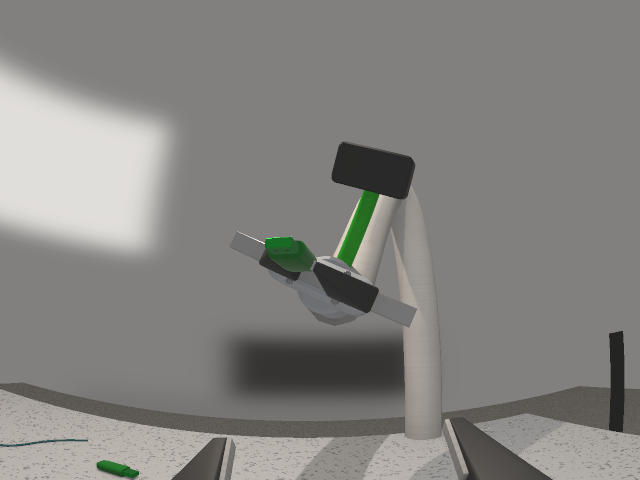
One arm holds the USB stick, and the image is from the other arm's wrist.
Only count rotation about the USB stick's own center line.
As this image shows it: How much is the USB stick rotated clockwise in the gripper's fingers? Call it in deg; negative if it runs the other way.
-25
